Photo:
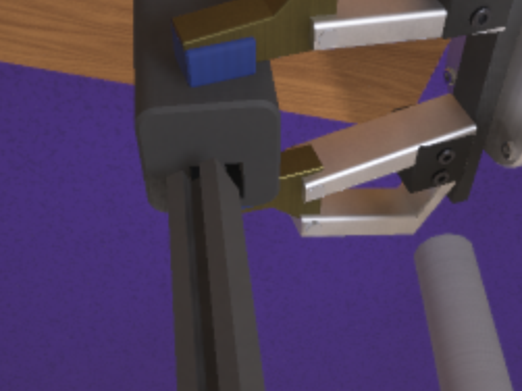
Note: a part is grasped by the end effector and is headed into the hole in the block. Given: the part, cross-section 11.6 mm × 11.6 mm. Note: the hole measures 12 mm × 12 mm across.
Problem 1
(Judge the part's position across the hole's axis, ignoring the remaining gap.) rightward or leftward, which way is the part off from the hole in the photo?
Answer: leftward
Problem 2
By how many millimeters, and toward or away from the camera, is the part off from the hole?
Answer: 5.8 mm toward the camera.
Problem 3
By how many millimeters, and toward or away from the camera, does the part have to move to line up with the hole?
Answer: 5.8 mm away from the camera.
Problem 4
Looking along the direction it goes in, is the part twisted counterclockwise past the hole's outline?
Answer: Yes.
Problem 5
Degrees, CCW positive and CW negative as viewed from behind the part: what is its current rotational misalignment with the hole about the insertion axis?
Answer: 24°
